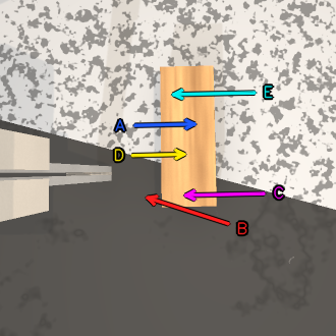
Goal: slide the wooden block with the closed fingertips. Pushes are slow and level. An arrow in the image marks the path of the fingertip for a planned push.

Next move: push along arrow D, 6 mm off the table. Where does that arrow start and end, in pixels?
From [132, 155] to [184, 154]

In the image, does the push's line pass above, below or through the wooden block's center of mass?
Below it

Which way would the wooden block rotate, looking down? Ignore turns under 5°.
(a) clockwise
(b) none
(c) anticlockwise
c
